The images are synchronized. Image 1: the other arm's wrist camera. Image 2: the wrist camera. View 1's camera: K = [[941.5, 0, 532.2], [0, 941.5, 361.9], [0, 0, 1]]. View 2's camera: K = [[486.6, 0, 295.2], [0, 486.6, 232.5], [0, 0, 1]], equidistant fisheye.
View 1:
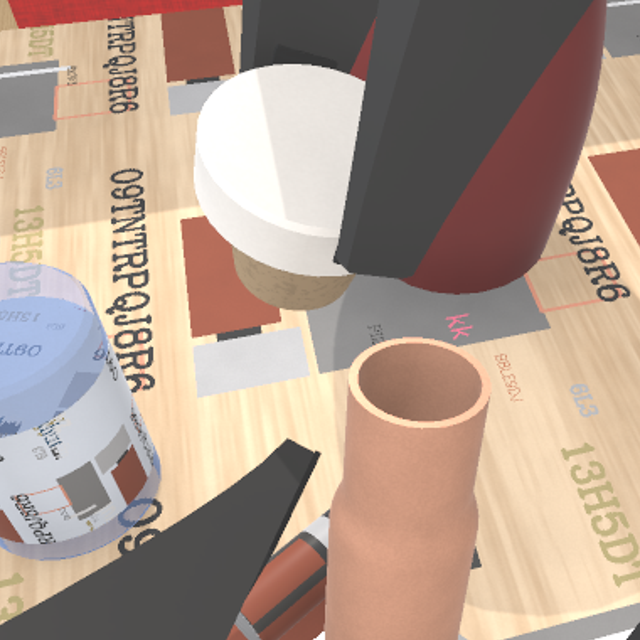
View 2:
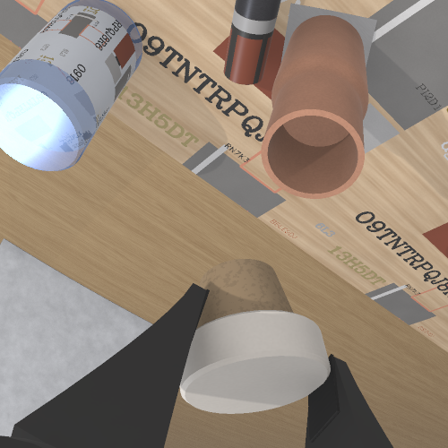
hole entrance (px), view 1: (420, 380)
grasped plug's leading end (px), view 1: (294, 263)
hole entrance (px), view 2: (312, 156)
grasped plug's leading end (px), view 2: (238, 282)
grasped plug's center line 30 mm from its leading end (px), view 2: (254, 376)
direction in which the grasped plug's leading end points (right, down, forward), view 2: [-0.21, -0.76, 0.62]
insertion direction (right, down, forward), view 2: [0.09, -0.63, 0.77]
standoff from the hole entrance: 35.1 mm
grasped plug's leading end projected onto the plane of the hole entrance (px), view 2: (256, 210)
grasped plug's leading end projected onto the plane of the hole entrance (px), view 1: (292, 400)
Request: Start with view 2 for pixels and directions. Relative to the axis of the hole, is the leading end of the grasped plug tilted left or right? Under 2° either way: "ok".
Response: left
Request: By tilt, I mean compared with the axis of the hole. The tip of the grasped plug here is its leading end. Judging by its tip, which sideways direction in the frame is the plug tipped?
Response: Left
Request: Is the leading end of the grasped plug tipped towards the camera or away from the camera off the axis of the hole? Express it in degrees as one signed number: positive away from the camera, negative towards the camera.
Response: -8
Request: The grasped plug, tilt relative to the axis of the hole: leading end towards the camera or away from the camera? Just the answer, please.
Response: towards
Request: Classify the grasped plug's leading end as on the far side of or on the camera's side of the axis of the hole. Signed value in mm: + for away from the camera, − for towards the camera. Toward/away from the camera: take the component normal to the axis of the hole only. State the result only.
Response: 25.5
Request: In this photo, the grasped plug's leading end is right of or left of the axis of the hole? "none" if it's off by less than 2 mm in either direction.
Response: left
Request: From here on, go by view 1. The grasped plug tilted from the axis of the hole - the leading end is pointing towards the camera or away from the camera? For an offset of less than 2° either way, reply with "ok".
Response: away
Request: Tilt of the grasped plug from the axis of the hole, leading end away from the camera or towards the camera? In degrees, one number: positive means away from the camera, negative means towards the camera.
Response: 19
